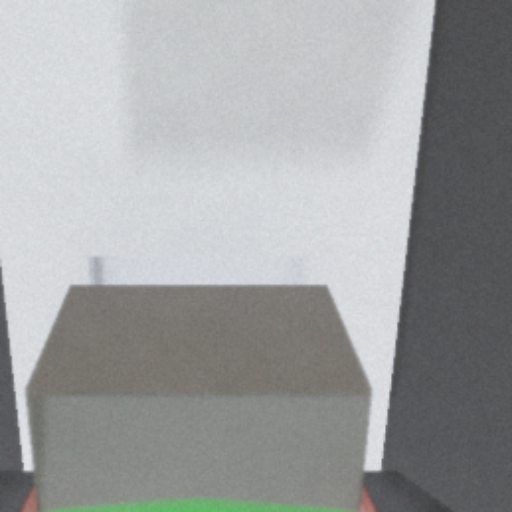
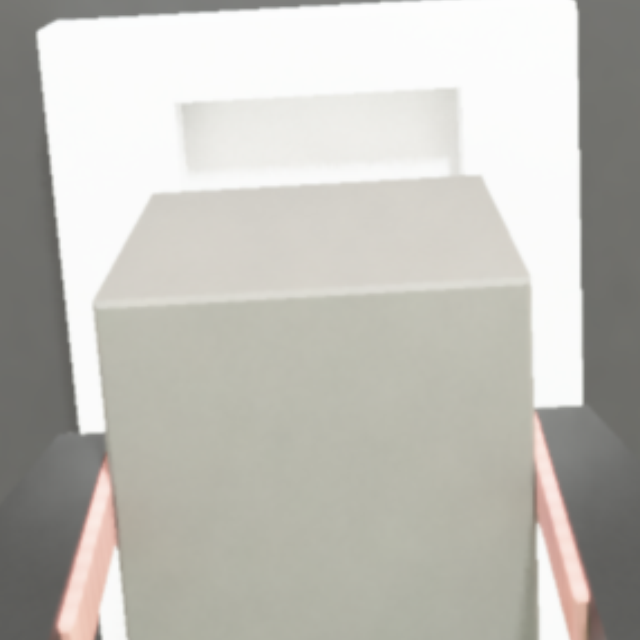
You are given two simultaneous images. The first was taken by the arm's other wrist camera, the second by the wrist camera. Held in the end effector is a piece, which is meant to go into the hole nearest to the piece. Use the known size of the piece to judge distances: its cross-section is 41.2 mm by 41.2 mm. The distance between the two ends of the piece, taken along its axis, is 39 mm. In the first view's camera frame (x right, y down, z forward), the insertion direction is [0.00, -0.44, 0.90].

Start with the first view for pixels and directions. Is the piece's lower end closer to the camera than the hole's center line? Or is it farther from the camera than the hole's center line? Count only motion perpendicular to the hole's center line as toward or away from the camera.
Closer

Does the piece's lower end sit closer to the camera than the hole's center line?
Yes

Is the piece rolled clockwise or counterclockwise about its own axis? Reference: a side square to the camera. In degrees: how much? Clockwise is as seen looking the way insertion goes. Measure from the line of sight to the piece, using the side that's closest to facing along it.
0 degrees
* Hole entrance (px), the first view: (198, 356)
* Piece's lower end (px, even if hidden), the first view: (198, 398)
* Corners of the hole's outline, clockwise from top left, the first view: (88, 256), (308, 256), (296, 446), (99, 446)
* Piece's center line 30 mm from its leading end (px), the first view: (198, 497)
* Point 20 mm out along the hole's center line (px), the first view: (198, 401)
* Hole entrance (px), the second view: (326, 232)
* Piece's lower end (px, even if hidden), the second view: (326, 336)
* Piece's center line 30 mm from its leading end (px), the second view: (325, 450)
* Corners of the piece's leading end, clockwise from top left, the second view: (157, 195), (476, 177), (486, 470), (183, 487)
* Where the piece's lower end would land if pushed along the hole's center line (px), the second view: (327, 263)
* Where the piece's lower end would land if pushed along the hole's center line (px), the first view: (198, 334)
